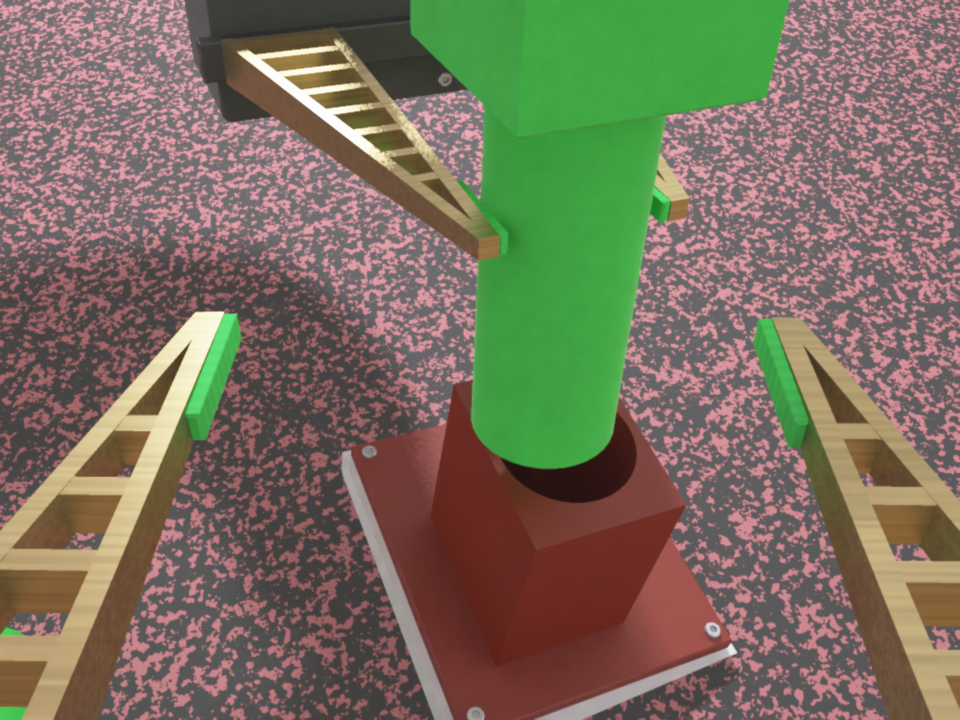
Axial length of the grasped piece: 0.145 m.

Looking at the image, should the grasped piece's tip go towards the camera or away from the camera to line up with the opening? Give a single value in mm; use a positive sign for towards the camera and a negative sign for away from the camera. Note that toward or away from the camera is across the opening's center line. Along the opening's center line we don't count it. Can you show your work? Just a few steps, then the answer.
Tip at (542,418), opening at (566,442)
Gap along the axis ≈ 17.2 mm
Pushed straight in, it lands at (531,454)
Its miss has a component of 21.8 px towards the camera
Scale that way ≈ 2.63 px/mm
Offset = 21.8 / 2.63 = 8.3 mm
Final answer: -8.3
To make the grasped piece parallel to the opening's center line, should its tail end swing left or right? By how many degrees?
Right, 8 deg
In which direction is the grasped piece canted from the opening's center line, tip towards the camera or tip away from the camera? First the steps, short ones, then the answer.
Tip at (542,418)
50 mm back along its center line: (558,268)
If it were straight, that would be at (580,290)
The difference has a component of 17.5 px away from the camera
At about 2.71 px/mm, that's 17.5 / 2.71 = 6.5 mm
Its tail end leans asin(6.5 / 50) = 7° that way, so its tip points towards the camera
Final answer: Towards
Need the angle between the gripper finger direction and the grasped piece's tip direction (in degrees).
90 deg
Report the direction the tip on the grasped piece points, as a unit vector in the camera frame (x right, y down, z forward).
[-0.04, 0.78, 0.63]
